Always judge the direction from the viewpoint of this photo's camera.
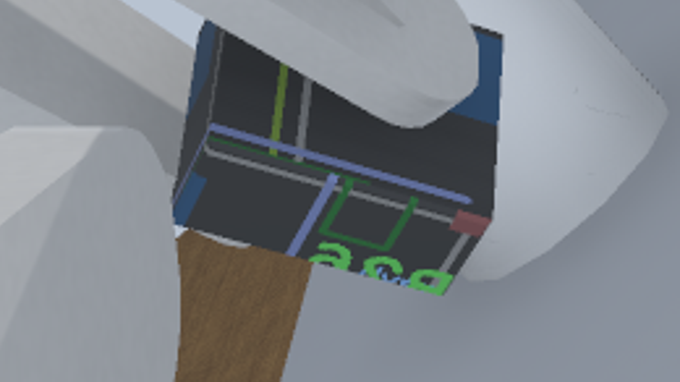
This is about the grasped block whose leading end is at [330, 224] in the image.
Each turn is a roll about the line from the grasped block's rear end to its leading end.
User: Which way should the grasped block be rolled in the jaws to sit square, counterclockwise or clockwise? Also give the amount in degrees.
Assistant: 21 deg clockwise
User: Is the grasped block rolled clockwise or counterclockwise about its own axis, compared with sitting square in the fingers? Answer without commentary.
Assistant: Counterclockwise
